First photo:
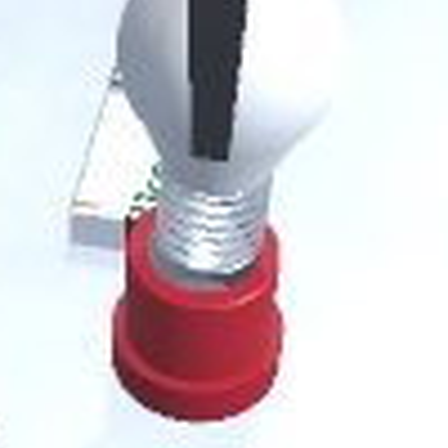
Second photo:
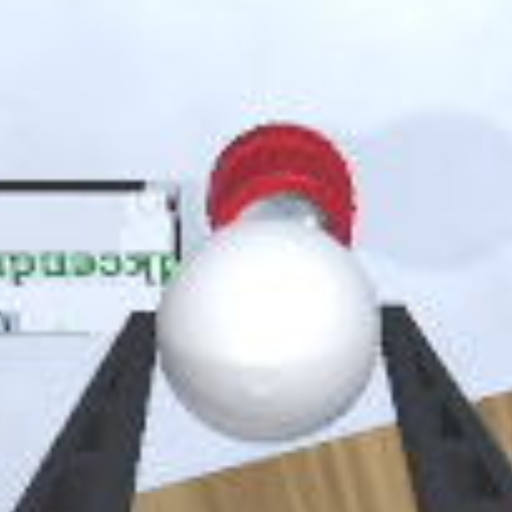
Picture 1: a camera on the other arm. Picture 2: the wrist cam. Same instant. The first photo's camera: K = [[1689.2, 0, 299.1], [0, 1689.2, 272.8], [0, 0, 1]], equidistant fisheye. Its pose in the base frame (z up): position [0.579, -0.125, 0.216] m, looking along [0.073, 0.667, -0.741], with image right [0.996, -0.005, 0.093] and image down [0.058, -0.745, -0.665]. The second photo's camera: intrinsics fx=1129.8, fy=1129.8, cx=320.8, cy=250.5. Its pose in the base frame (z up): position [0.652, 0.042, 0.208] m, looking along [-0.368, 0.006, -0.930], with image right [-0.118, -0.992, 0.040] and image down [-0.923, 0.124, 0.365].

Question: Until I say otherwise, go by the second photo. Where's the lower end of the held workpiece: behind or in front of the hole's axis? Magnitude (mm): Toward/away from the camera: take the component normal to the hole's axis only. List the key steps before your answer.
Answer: The second photo: leading end at x=277, y=241, hole at x=281, y=240
The first photo: leading end at x=209, y=237, hole at x=203, y=248
Let g be the gap along the axis, d the offset away from the second photo's camera, and s the offset to the right in the second photo
s ≈ -0.6 mm
In the second photo it looks 0.1 mm out along the axis: 0.36 g + 0.93 d = 0.1
In the first photo it looks 1.8 mm out along the axis: 0.68 g + 0.07 d - 0.73 s = 1.8
Solving: g = 2.1 mm, d = -0.7 mm
=> 0.7 mm in front
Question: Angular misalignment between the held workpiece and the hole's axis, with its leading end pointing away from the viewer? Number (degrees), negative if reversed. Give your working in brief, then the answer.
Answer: If it were straight, the held workpiece would be seen about 21° from end-on
It's seen about 20° from end-on
Its back end leans 21 - 20 = 1° toward the viewer, so its leading end points away from the viewer
=> 1
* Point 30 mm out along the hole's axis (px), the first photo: x=214, y=104
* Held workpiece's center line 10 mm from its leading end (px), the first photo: x=214, y=189
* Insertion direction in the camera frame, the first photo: [-0.09, 0.66, 0.74]
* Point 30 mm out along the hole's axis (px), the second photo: x=282, y=313
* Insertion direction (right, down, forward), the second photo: [-0.04, -0.37, 0.93]
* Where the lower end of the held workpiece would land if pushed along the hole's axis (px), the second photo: x=277, y=237
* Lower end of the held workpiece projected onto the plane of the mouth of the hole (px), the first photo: x=208, y=246
